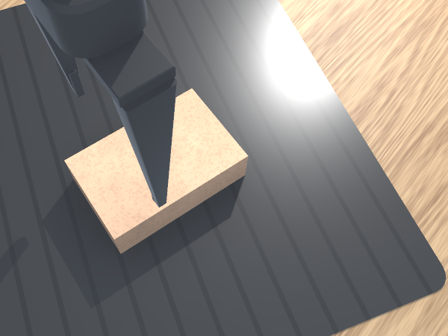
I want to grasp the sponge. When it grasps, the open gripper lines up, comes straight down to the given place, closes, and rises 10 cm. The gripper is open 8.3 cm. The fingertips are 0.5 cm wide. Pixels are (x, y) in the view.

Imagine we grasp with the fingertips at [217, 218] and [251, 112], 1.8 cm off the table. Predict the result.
It slips out as the fingers close.
